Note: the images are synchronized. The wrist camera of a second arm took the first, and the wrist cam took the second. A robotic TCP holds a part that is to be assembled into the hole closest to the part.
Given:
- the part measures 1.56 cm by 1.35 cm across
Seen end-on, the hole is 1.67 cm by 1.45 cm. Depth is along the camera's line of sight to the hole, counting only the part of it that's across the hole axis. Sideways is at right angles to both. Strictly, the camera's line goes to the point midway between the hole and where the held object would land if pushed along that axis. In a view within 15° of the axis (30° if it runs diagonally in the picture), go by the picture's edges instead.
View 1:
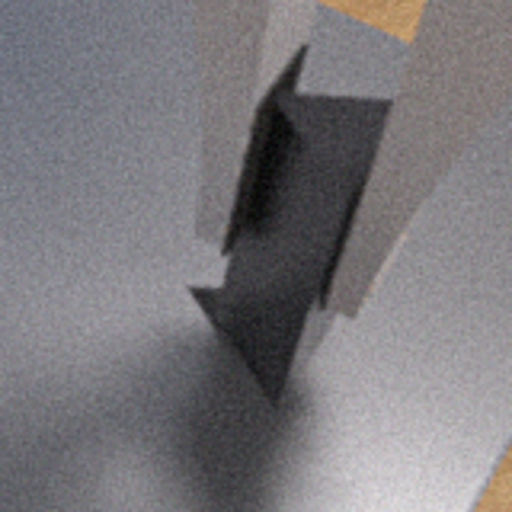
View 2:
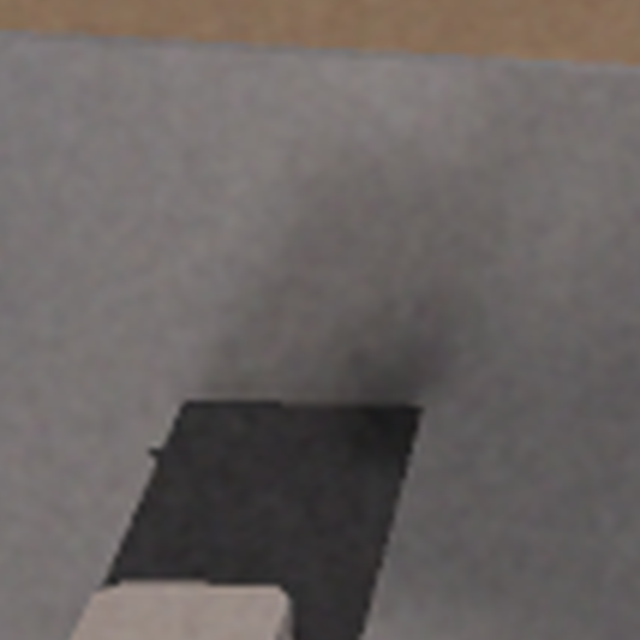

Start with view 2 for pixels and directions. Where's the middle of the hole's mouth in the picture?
[274, 512]
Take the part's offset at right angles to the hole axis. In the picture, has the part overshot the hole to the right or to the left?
It has overshot to the right.
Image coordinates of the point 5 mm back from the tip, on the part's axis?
[290, 511]
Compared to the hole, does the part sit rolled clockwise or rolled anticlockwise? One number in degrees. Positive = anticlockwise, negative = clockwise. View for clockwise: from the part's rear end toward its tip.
0
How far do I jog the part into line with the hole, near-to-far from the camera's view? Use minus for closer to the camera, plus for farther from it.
+6.1 mm
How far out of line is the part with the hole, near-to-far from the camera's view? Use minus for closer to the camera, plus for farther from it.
-6.1 mm
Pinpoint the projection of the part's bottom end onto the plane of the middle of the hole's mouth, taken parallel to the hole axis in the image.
[310, 451]
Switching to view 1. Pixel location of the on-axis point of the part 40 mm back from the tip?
[331, 170]
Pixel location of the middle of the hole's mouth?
[247, 318]
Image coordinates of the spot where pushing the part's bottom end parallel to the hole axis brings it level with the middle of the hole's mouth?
[273, 353]
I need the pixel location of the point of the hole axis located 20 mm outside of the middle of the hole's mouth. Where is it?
[268, 226]
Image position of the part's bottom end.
[274, 350]
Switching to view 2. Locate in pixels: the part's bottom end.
[307, 459]
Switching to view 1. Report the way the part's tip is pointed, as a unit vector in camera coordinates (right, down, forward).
[-0.02, 0.54, 0.84]
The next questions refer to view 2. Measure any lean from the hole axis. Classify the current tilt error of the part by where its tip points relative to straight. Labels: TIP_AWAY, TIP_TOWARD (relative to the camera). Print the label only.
TIP_AWAY
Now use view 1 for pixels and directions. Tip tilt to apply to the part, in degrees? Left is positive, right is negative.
-2°
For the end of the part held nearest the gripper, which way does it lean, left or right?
right
